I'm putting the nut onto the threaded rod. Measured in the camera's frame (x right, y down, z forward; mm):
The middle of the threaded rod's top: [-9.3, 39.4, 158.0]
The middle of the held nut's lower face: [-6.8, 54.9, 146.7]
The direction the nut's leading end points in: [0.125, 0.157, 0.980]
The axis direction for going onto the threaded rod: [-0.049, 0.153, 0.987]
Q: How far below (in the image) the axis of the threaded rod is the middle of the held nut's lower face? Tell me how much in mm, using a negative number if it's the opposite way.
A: 17
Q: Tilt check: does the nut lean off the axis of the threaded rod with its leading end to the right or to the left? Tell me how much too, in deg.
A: Right, 10°
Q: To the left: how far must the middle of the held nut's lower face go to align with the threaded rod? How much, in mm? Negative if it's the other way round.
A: 2
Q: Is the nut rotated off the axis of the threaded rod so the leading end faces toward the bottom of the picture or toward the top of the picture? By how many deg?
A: 0°
